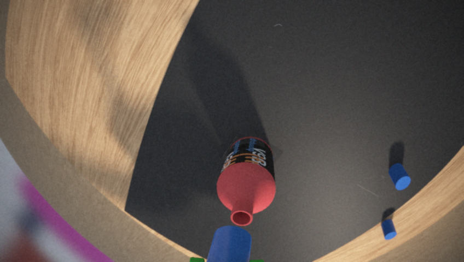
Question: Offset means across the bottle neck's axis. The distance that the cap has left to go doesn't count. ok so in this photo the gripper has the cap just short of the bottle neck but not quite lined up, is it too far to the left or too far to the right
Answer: too far to the left
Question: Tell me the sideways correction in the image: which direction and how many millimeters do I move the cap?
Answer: Right, 3 mm
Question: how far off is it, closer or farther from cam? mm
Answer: closer, 12 mm
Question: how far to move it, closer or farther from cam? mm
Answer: farther, 12 mm
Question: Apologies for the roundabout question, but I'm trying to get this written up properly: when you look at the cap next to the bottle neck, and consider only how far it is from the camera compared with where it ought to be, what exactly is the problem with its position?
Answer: It's too close to the camera
